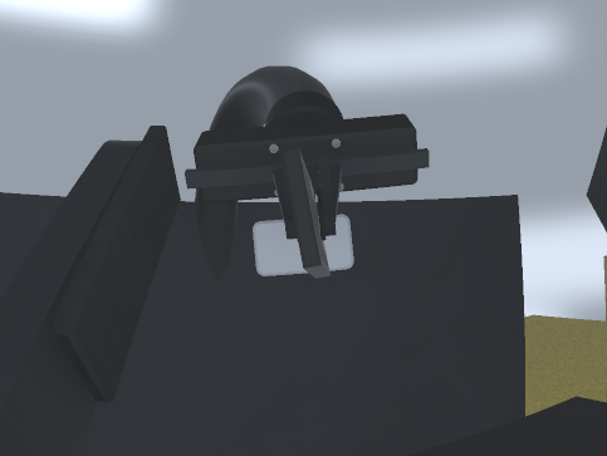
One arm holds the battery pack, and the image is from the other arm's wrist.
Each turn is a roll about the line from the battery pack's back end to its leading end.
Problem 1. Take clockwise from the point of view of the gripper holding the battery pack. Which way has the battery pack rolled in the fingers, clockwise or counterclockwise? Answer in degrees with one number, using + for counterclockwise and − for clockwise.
-5.7
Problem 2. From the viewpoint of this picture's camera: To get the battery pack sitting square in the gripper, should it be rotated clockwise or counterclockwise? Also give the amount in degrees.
Clockwise, 5.7 degrees
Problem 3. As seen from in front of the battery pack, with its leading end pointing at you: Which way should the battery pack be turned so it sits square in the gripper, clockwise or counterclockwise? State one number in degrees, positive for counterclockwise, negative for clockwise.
-5.7
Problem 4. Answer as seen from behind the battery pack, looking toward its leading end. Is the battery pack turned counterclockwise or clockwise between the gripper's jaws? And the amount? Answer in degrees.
Clockwise, 5.7 degrees
